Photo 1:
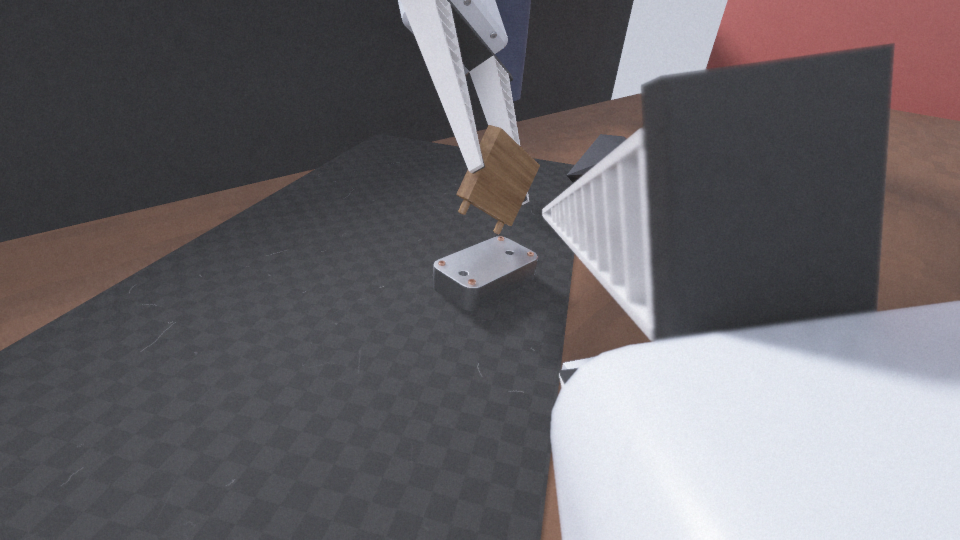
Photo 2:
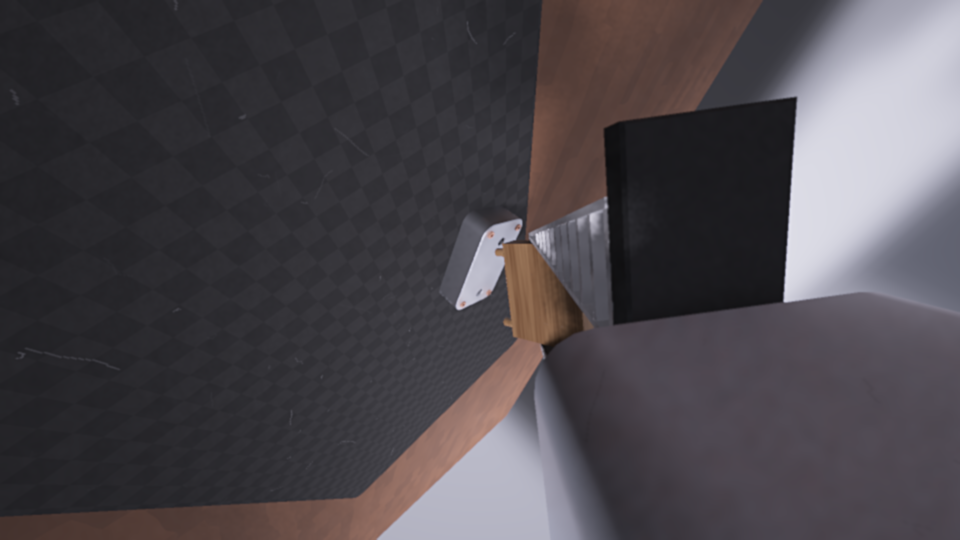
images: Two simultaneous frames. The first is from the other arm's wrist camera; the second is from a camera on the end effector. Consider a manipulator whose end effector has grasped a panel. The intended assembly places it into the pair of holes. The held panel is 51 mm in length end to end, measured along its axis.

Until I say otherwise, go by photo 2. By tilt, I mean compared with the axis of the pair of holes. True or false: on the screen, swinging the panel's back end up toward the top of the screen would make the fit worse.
True
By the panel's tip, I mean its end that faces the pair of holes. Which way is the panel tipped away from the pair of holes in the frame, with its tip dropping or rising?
dropping
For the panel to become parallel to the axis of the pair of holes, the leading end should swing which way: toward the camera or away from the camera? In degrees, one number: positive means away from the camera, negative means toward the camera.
-25
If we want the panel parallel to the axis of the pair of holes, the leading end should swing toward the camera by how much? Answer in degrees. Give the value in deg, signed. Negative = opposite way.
+25
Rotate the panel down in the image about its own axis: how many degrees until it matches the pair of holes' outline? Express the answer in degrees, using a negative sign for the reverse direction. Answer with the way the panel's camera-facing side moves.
-2
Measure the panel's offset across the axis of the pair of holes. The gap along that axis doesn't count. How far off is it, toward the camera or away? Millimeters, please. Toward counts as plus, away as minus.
+13.6 mm
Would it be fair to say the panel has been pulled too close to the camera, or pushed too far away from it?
pulled
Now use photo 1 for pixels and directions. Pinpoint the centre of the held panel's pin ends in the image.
[479, 224]
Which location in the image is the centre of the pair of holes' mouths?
[487, 262]
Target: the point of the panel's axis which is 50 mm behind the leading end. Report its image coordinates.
[515, 148]
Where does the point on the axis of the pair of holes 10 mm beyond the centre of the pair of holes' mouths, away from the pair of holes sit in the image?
[489, 247]
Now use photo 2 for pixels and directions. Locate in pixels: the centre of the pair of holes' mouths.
[490, 268]
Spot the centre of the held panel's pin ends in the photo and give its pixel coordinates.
[501, 287]
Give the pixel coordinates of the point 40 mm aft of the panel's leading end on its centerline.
[565, 295]
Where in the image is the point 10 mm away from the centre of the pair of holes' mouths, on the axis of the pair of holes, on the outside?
[501, 278]
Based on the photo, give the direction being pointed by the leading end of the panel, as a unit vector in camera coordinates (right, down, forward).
[-0.71, -0.06, 0.70]
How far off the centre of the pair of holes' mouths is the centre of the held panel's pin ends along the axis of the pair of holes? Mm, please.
18.5 mm
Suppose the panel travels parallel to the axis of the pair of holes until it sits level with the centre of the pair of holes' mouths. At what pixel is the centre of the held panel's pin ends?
[478, 268]
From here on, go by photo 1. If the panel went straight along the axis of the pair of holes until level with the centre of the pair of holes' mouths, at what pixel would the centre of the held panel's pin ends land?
[477, 250]
